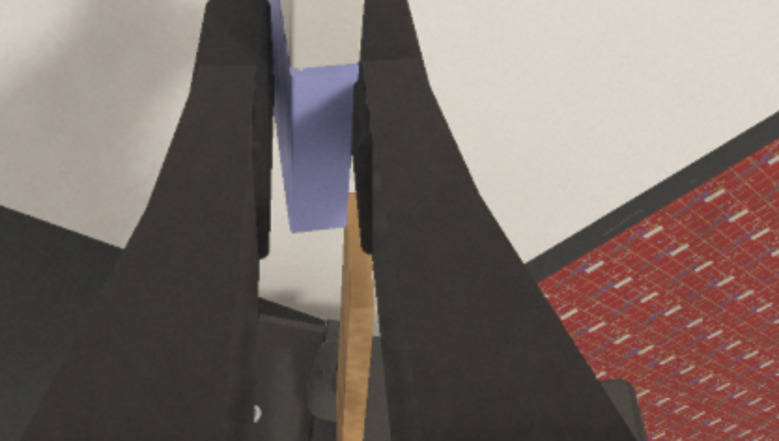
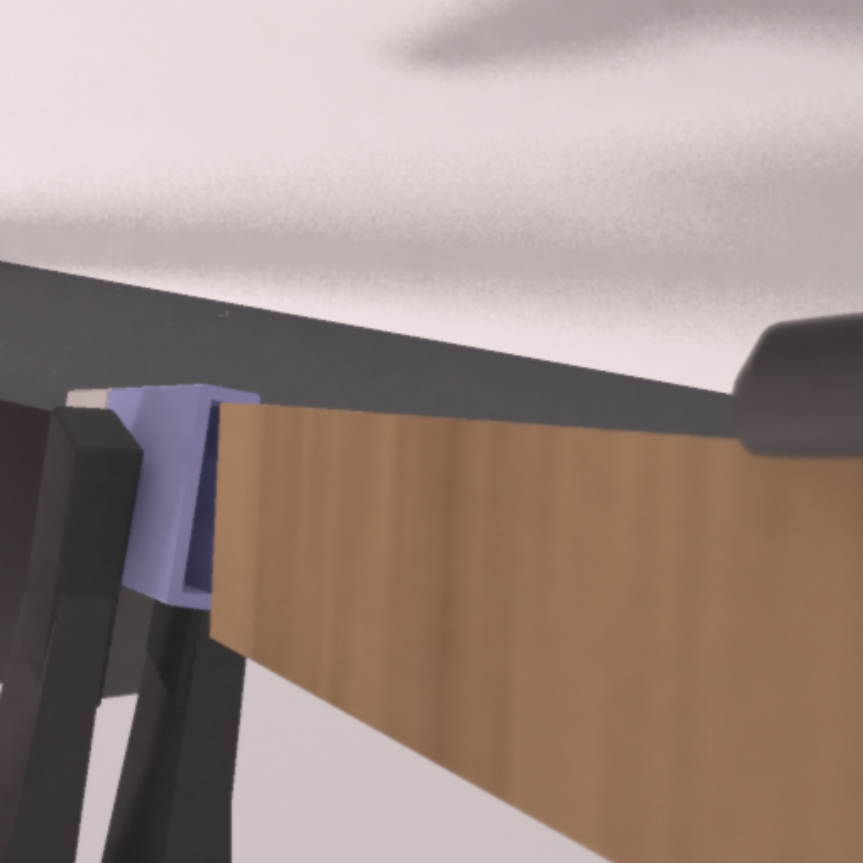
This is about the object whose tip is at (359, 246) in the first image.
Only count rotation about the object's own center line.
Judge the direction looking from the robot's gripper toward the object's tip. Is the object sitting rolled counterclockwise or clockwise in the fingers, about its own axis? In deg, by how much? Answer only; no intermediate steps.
clockwise, 8.7 degrees
